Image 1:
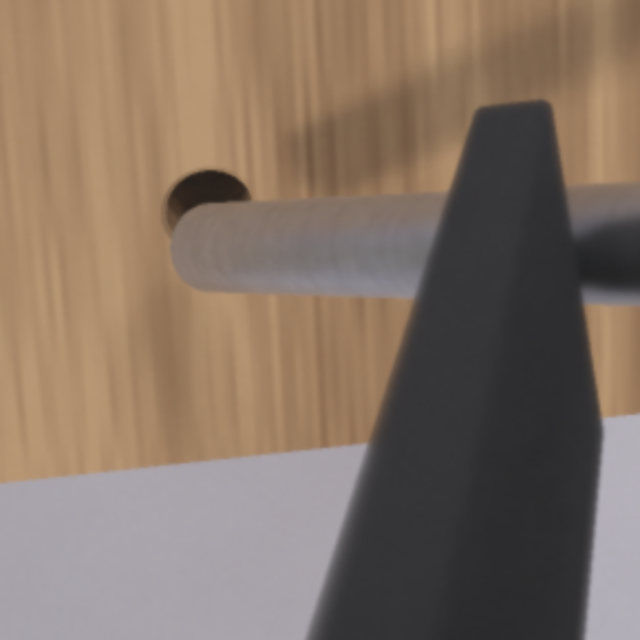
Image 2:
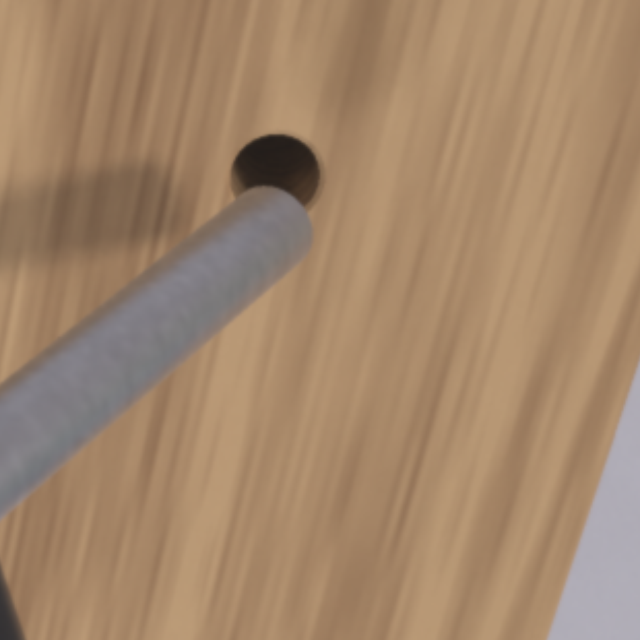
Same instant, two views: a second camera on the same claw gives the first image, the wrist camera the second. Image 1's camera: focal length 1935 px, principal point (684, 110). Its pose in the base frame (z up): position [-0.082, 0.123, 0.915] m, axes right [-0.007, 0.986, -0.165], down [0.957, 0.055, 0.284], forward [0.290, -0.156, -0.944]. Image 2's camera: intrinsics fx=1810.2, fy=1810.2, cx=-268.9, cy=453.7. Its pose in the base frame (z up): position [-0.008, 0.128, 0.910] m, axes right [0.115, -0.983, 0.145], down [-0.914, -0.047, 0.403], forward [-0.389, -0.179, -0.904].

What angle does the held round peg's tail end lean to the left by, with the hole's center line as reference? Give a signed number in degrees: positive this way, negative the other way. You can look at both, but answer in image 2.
27

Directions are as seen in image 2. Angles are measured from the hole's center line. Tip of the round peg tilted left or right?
Right

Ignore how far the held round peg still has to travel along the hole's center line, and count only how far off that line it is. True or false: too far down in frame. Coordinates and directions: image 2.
True

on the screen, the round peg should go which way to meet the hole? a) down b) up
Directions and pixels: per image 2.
b

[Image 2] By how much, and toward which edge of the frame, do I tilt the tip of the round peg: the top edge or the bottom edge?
14° toward the bottom edge

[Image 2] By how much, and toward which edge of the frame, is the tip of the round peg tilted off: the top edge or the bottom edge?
14° toward the top edge
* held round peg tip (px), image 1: (212, 247)
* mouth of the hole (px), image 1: (210, 212)
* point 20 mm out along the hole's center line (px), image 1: (219, 319)
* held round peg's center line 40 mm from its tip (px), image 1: (559, 244)
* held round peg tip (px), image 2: (271, 228)
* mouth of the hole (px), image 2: (274, 177)
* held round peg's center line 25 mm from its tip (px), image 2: (57, 403)
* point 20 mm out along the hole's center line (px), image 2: (273, 247)
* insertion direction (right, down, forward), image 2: [0.27, -0.35, 0.90]
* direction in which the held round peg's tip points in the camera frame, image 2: [0.66, -0.48, 0.58]
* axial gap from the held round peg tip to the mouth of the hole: 1.03 cm
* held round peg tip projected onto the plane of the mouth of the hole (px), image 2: (271, 193)
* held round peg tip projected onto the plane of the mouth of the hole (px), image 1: (208, 197)

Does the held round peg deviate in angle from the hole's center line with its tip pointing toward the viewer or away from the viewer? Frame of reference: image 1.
away
